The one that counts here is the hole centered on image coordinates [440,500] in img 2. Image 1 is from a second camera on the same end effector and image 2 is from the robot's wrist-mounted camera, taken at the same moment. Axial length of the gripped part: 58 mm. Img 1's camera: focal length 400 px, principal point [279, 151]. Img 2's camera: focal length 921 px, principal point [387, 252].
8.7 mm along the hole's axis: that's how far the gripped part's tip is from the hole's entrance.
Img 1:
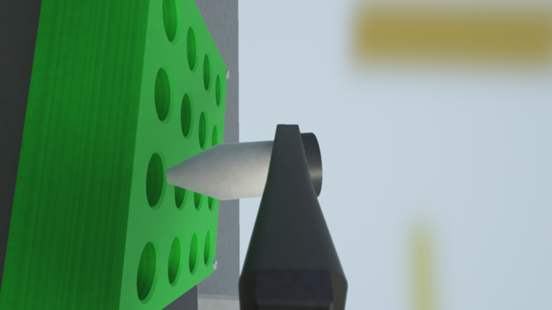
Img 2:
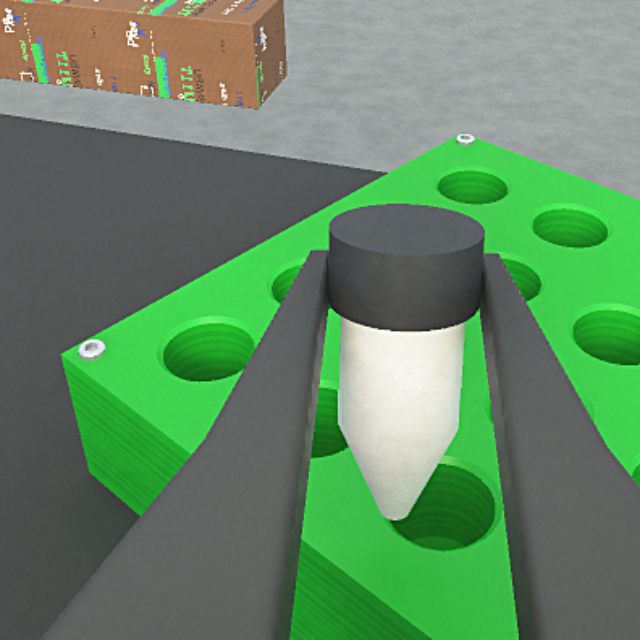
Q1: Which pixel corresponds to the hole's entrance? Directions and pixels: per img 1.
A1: [157, 179]
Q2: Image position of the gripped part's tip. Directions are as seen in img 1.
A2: [167, 176]
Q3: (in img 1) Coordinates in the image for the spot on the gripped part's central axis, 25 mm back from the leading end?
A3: [232, 171]
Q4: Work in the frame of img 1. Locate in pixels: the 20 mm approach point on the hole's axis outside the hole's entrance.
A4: [204, 181]
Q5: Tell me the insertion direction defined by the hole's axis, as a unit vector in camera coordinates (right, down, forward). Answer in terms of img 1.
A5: [-1.00, -0.04, 0.05]
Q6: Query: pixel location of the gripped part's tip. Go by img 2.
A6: [394, 511]
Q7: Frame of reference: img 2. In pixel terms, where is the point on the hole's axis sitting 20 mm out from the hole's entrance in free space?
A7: [445, 431]
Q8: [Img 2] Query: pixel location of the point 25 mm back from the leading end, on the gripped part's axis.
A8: [399, 397]
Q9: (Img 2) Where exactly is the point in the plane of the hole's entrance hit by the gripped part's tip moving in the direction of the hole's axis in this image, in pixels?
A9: [393, 540]
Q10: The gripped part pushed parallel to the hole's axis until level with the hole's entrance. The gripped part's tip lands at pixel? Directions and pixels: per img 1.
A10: [145, 175]
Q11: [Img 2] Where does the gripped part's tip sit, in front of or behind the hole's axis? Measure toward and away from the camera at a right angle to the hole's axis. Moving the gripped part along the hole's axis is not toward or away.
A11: in front
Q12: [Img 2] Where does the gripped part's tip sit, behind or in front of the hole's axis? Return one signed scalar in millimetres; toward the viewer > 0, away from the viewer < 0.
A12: 10.9
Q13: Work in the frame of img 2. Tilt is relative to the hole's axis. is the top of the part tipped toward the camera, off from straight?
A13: no
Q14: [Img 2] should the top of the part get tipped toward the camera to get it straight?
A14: yes
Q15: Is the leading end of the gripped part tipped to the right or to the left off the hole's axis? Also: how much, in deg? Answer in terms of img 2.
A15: 0°
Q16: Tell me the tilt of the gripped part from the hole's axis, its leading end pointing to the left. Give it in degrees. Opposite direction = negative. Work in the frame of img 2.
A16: 0
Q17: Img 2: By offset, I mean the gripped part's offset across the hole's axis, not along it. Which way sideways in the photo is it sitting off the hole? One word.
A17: left
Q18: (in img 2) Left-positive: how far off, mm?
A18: 9.2 mm
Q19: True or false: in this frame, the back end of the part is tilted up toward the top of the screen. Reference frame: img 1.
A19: True
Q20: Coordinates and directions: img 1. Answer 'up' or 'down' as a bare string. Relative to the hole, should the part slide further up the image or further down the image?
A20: down
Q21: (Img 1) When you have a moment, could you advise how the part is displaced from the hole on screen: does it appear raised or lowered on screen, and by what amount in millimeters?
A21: Raised, 1.8 mm
